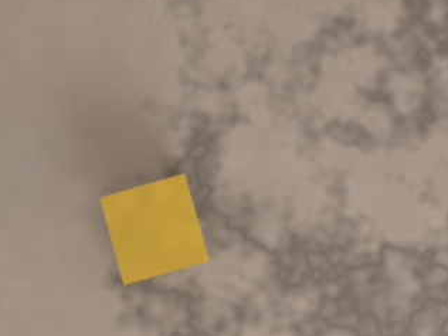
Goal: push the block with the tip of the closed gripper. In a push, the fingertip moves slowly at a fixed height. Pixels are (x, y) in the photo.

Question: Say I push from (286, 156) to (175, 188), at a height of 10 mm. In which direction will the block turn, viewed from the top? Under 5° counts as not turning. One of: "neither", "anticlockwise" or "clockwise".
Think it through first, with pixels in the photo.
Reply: In the photo, it goes mostly left.
The center of mass is at (155, 228).
The push's line passes above the center of mass.
Pushing left, above the center of mass, turns it counterclockwise.
Answer: anticlockwise
